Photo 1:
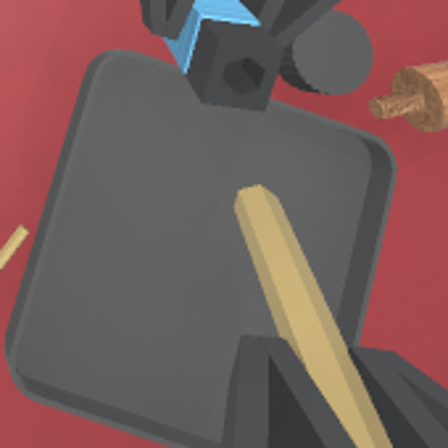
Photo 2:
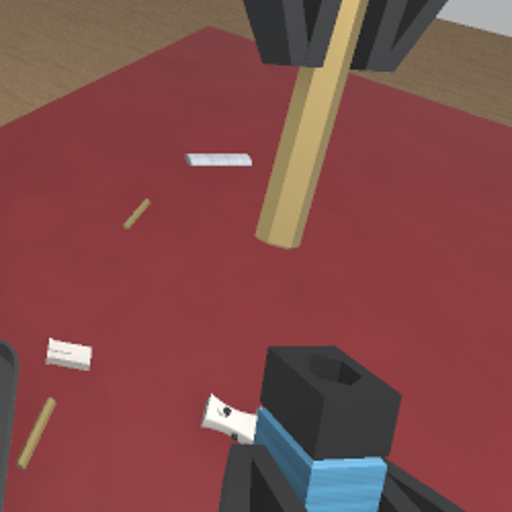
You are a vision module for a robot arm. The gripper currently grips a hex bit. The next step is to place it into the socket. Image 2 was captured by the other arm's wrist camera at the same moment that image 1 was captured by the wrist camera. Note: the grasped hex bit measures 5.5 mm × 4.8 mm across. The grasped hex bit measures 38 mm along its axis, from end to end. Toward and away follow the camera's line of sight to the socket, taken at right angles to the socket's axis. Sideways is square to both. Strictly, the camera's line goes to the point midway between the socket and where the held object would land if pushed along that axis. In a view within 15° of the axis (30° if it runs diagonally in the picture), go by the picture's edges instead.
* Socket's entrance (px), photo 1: [242, 76]
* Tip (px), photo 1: [254, 200]
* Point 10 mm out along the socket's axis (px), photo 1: [272, 116]
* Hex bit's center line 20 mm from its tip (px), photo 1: [307, 329]
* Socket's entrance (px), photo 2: [330, 368]
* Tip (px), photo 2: [276, 243]
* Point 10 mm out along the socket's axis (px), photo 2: [344, 288]
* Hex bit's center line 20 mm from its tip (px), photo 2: [316, 97]
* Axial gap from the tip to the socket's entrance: 11.2 mm
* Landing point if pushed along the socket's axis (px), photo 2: [264, 319]
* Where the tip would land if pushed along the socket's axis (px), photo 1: [224, 149]
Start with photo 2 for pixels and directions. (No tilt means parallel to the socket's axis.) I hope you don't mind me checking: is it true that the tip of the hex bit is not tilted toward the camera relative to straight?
No
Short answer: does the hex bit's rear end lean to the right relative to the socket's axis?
Yes
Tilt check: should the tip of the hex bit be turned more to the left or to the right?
right
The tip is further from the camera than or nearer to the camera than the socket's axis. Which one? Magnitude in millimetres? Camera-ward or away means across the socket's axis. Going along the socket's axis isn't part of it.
Further, 9.0 mm
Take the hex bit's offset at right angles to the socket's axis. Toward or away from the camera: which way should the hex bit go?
Toward the camera
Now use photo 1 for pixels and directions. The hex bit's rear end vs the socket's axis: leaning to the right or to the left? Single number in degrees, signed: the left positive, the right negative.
+5
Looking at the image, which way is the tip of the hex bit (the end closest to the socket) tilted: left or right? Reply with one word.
right
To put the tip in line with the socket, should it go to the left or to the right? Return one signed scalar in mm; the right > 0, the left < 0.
+7.7
